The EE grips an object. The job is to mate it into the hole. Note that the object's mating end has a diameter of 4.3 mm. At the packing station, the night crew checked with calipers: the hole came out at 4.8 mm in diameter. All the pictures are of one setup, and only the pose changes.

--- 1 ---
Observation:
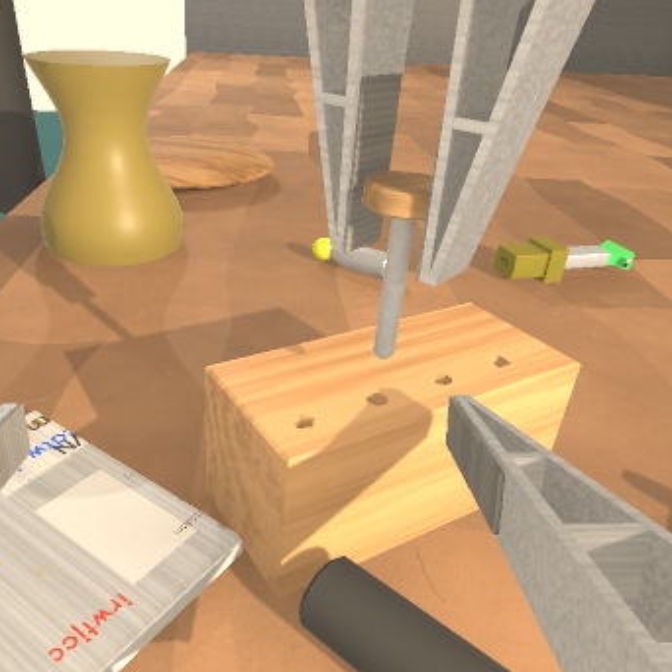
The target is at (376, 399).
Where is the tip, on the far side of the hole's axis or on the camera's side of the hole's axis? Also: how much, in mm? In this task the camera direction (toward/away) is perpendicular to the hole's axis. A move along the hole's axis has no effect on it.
Camera's side, 0.2 mm
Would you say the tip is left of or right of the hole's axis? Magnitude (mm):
Left, 0.1 mm
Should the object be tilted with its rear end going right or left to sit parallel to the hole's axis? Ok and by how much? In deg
Right, 0.1 degrees

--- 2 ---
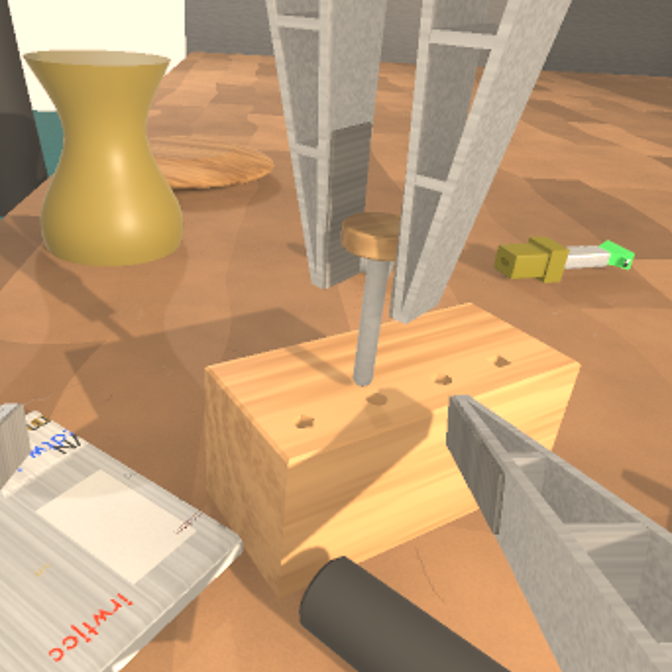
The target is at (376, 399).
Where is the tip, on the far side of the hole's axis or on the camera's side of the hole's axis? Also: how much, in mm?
Far side, 2.3 mm
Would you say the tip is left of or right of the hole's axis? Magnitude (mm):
Left, 3.6 mm
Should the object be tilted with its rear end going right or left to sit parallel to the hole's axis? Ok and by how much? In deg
0.0 degrees

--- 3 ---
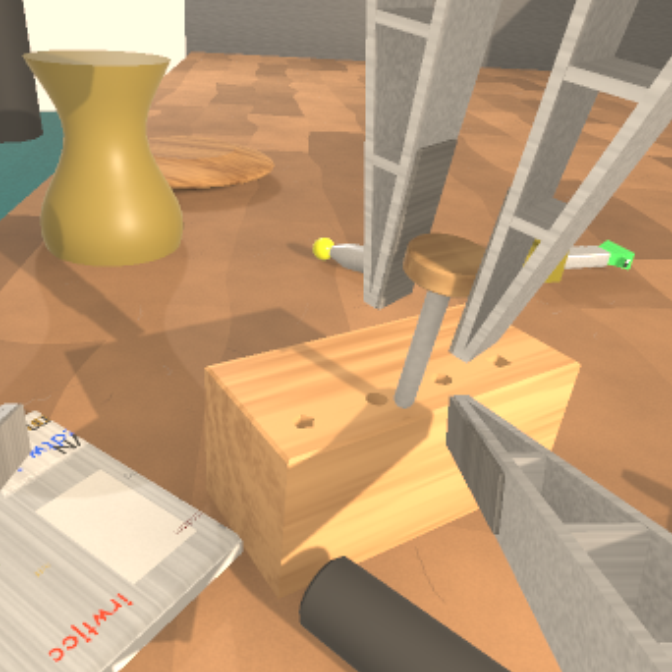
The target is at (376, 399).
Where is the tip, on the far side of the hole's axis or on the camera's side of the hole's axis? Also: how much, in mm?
Camera's side, 2.5 mm
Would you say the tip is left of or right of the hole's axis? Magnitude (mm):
Right, 5.5 mm
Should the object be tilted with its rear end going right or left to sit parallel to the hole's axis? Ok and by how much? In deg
Left, 6.0 degrees

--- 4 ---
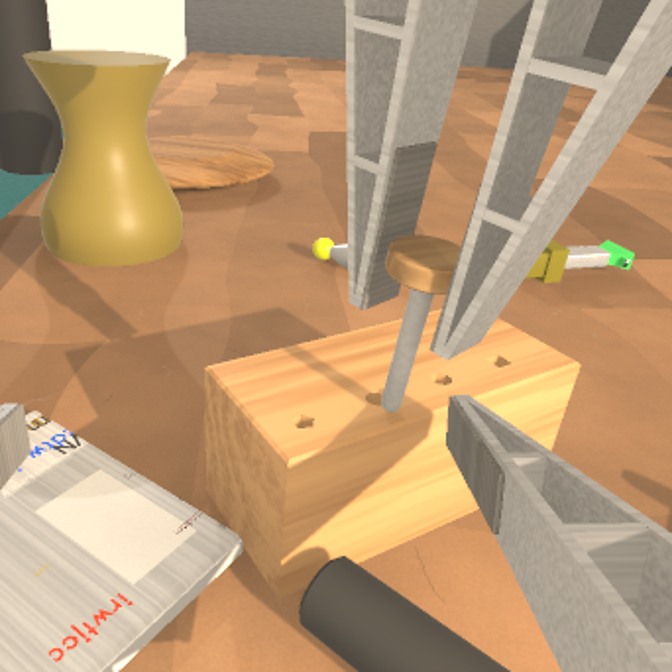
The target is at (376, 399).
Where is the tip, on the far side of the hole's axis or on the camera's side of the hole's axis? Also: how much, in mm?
Camera's side, 3.6 mm
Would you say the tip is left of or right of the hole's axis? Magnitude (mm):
Right, 2.9 mm
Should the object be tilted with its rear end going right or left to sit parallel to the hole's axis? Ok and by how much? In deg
Left, 4.8 degrees

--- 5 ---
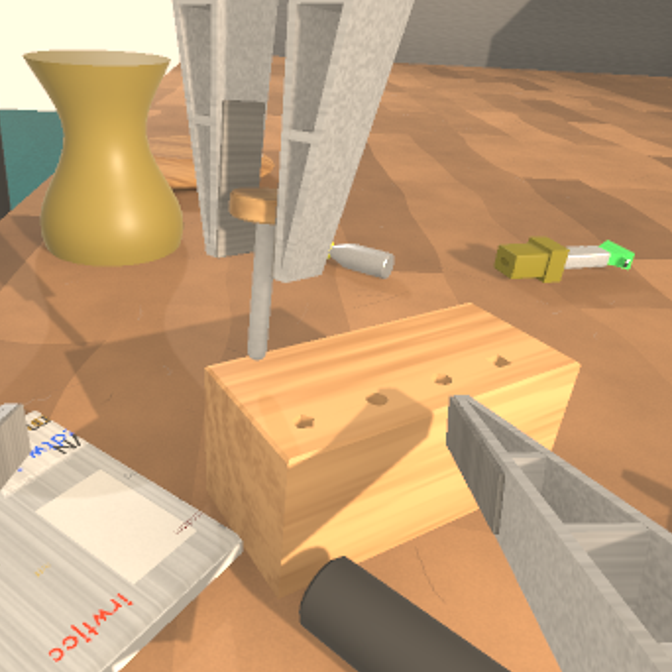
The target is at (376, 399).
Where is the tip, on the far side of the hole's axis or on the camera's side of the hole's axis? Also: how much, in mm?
Far side, 5.5 mm
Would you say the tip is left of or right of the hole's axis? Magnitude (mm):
Left, 27.1 mm
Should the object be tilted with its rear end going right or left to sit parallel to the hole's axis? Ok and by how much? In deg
Left, 1.5 degrees

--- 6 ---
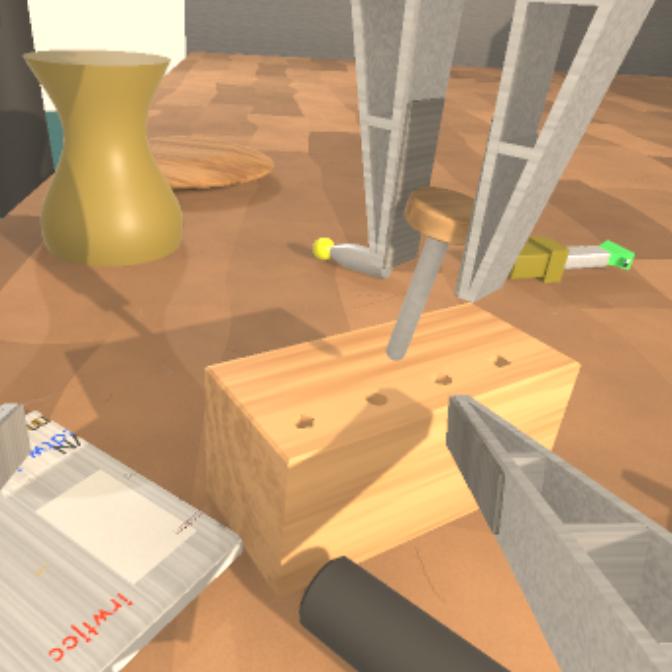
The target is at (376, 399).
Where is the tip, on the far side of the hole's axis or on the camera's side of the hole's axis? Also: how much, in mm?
Far side, 6.1 mm
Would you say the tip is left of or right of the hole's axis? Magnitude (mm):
Right, 2.1 mm
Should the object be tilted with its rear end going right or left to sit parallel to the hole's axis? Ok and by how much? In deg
Left, 9.4 degrees
